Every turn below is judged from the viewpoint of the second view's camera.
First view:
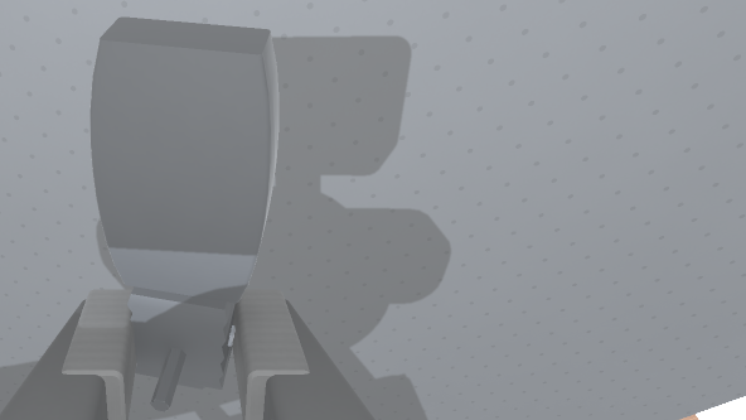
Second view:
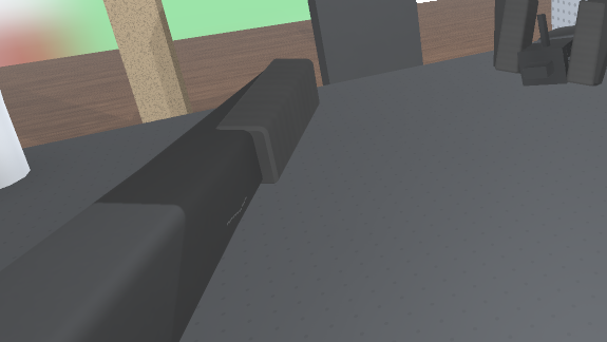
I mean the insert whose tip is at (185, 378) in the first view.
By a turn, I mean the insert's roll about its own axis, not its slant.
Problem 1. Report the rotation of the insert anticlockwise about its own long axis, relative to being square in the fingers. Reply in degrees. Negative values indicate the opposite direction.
13

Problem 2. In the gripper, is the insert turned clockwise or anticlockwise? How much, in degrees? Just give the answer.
Anticlockwise, 13°
